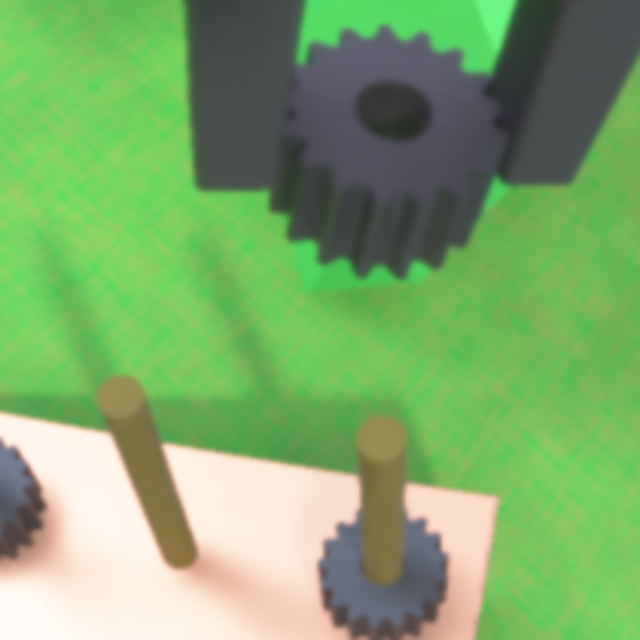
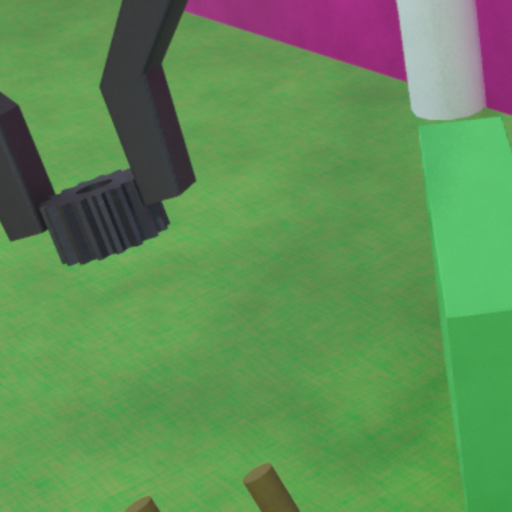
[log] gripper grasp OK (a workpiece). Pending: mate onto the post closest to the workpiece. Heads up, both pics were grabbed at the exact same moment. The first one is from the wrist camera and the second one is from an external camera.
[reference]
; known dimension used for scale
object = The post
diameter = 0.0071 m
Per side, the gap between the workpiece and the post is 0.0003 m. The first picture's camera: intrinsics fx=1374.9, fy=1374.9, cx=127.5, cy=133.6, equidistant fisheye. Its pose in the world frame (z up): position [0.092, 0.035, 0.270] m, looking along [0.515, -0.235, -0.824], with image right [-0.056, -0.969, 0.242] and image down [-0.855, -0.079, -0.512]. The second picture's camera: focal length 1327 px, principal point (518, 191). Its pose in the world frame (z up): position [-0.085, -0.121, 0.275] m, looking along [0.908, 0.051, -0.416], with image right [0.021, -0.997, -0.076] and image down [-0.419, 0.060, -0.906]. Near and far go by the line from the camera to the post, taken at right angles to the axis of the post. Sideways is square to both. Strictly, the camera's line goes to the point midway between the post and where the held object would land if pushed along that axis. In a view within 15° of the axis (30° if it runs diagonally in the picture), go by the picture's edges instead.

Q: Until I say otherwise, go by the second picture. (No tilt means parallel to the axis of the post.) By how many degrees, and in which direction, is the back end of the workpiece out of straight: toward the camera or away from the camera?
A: 5°, toward the camera

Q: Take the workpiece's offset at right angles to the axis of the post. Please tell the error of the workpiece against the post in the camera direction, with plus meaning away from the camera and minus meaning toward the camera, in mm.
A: +0.8 mm

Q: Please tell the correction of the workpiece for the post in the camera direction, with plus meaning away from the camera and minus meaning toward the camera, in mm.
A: -0.8 mm

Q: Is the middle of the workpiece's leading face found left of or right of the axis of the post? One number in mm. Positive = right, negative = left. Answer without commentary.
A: 0.5

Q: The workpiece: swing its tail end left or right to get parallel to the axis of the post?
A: Left
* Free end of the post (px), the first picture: (381, 438)
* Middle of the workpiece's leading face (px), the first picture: (373, 188)
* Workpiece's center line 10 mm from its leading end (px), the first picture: (389, 127)
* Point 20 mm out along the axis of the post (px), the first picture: (380, 371)
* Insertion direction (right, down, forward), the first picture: [0.17, 0.61, 0.77]
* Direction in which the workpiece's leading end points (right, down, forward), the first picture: [-0.02, 0.63, 0.77]
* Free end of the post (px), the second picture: (256, 473)
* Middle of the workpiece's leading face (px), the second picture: (116, 242)
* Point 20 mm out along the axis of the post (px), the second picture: (209, 397)
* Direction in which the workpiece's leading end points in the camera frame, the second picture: [0.29, 0.92, 0.26]
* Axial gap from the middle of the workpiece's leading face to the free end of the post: 58.5 mm
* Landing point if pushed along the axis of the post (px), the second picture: (258, 470)
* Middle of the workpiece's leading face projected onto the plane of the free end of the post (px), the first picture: (381, 432)
